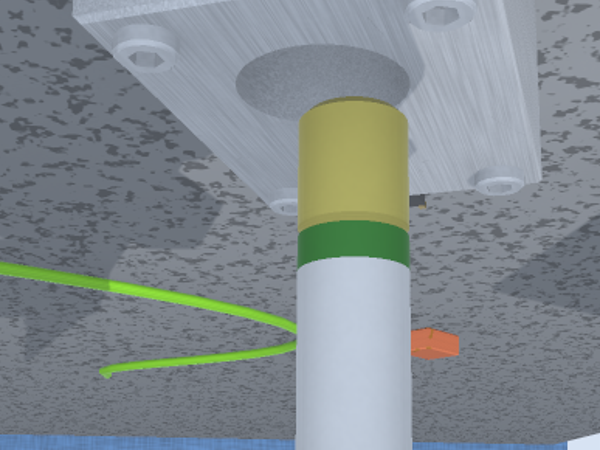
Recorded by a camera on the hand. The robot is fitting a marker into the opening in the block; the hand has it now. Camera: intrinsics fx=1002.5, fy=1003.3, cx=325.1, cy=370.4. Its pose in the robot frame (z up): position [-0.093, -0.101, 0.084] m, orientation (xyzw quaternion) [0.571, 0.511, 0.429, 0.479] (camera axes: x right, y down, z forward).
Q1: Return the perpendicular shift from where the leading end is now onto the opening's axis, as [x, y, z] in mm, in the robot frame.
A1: [1.0, -3.5, 0.0]
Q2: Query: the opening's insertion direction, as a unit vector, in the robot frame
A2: [0.00, 0.00, -1.00]
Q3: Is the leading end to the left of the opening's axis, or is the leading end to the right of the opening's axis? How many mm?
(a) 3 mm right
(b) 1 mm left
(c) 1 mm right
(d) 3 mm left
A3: a
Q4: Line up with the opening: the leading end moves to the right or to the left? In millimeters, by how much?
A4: 3 mm left
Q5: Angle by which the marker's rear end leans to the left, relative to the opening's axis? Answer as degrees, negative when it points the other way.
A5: 0
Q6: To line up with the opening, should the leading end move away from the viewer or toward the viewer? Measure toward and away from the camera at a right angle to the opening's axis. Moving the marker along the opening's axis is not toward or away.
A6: away
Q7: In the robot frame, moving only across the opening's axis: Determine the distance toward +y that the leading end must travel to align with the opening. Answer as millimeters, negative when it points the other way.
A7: -4
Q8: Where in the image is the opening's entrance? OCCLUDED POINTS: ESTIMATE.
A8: (322, 87)
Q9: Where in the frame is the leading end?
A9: (353, 116)
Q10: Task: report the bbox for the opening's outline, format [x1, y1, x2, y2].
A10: [235, 44, 410, 123]
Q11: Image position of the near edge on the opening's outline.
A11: (321, 44)
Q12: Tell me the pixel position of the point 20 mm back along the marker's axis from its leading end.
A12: (353, 290)
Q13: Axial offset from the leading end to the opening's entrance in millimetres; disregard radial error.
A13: 4 mm
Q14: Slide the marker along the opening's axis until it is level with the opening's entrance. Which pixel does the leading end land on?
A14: (353, 81)
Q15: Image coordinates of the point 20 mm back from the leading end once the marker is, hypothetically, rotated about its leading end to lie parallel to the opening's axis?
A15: (354, 290)
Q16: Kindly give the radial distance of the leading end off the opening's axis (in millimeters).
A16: 4
